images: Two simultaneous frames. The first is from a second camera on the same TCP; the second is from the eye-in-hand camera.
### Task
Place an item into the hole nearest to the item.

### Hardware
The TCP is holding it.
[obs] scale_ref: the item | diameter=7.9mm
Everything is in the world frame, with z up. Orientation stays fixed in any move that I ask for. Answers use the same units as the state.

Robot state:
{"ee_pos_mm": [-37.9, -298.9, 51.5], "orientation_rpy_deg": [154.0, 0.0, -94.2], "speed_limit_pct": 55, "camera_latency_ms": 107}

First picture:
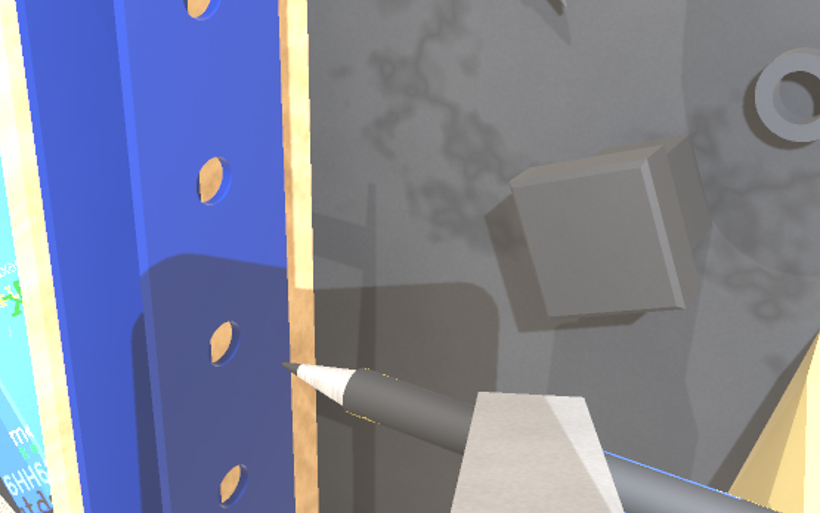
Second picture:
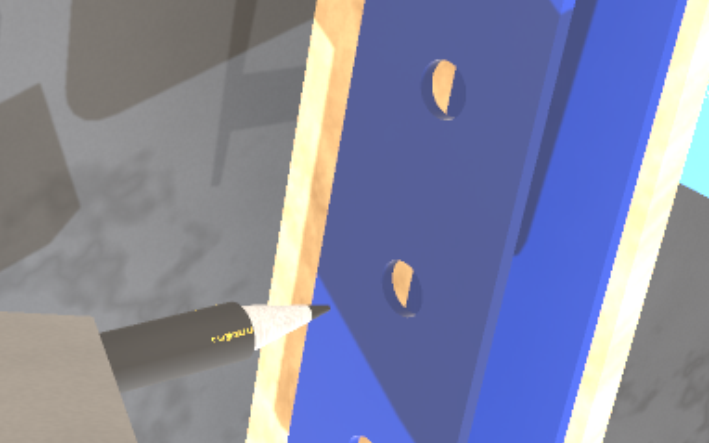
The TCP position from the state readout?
[-37.9, -298.9, 51.5]
